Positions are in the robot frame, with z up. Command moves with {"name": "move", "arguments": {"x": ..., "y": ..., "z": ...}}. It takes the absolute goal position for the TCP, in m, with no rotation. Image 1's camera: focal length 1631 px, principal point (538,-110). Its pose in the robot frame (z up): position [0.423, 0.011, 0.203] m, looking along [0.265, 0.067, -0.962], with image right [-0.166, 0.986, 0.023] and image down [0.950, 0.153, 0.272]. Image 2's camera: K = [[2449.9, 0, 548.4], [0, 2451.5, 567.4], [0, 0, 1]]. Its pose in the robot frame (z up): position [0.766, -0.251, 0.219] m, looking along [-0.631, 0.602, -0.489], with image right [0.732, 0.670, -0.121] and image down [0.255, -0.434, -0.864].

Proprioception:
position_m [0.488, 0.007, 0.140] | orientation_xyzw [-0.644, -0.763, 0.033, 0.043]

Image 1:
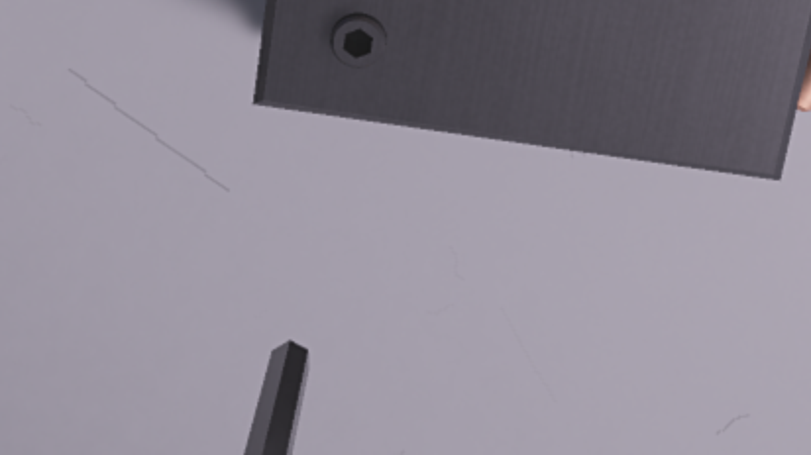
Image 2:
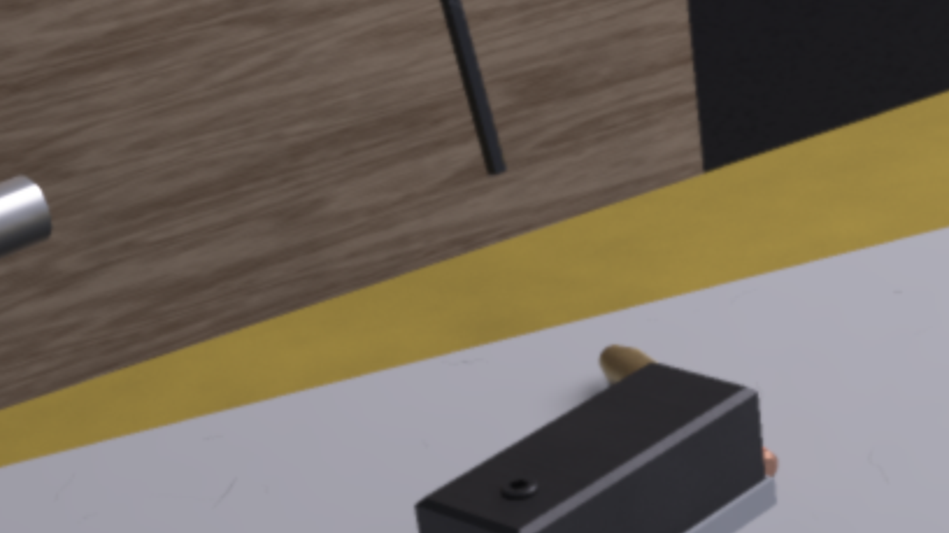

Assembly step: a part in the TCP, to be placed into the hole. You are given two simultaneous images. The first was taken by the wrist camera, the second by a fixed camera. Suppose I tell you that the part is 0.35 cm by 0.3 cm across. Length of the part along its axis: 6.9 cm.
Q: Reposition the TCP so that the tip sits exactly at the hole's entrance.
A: {"name": "move", "arguments": {"x": 0.482, "y": 0.007, "z": 0.082}}
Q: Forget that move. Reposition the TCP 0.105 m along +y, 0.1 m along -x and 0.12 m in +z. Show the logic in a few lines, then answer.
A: Now at [0.488, 0.007, 0.140]
Move by [-0.100, 0.105, 0.120]
x: 0.488 - 0.100 = 0.388
y: 0.007 + 0.105 = 0.112
z: 0.140 + 0.120 = 0.260
Answer: {"name": "move", "arguments": {"x": 0.388, "y": 0.112, "z": 0.260}}
